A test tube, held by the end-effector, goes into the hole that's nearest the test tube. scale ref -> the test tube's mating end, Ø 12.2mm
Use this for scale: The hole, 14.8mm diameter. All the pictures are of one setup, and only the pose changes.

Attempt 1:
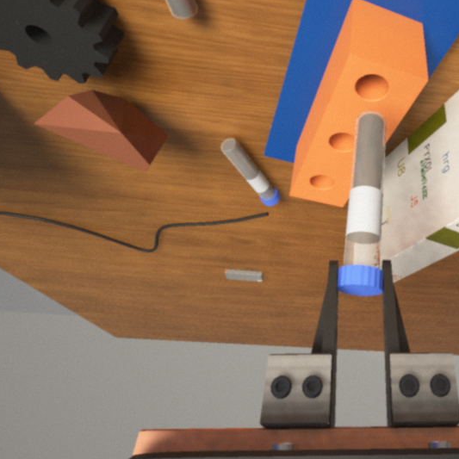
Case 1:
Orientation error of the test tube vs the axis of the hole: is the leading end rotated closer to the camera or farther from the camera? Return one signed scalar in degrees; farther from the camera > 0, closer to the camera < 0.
-6
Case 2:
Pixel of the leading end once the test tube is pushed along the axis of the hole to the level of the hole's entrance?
(372, 85)

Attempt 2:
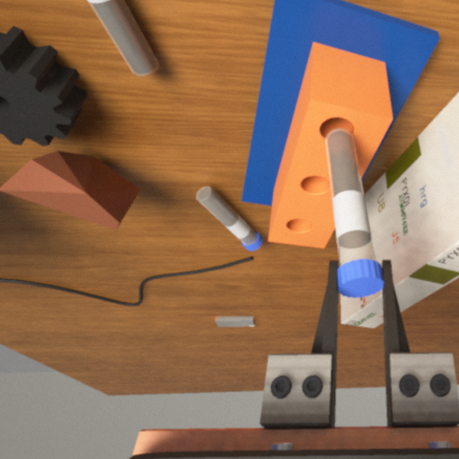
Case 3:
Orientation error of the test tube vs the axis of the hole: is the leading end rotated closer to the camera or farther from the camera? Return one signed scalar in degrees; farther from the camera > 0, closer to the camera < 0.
+1
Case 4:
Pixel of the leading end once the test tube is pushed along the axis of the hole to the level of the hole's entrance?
(339, 133)

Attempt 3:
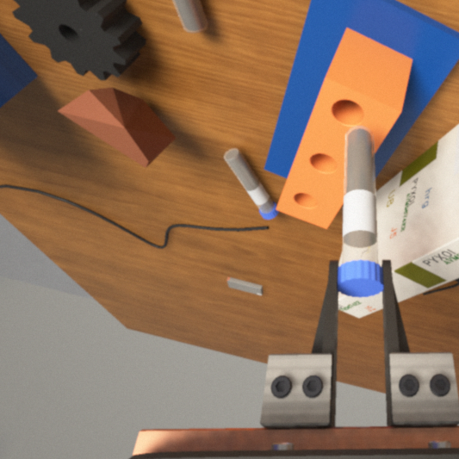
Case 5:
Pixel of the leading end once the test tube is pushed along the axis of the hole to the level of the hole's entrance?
(365, 116)

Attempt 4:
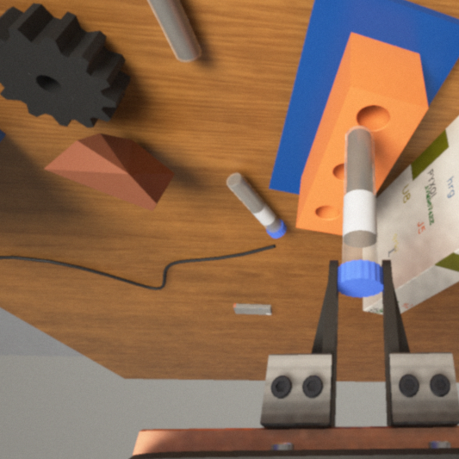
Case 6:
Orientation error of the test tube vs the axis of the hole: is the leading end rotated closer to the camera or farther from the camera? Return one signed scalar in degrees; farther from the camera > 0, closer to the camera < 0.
0
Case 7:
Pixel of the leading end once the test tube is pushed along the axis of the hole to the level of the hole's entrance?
(359, 118)
